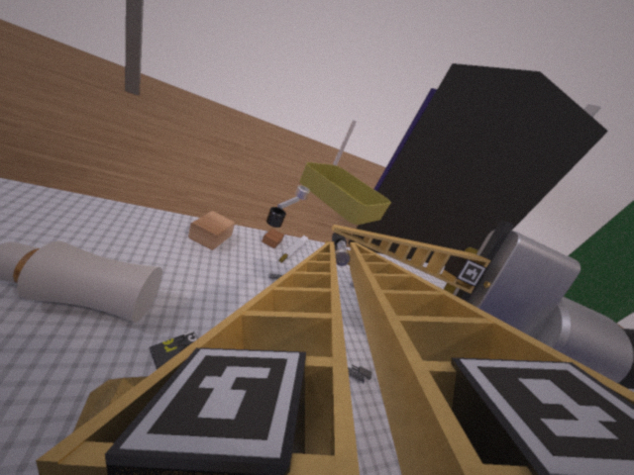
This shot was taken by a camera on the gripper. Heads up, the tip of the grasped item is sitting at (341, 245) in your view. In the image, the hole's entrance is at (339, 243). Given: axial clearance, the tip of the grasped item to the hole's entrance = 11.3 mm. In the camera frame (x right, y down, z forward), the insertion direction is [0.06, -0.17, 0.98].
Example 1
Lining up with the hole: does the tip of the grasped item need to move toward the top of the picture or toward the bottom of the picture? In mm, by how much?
down, 1.5 mm
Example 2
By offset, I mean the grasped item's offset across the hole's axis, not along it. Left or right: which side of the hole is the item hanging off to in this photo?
right
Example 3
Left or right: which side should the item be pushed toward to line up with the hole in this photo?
left
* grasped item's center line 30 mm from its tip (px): (341, 256)
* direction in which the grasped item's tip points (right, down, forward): [0.09, -0.18, 0.98]
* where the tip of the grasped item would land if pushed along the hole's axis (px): (341, 241)
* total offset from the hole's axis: 1.9 mm
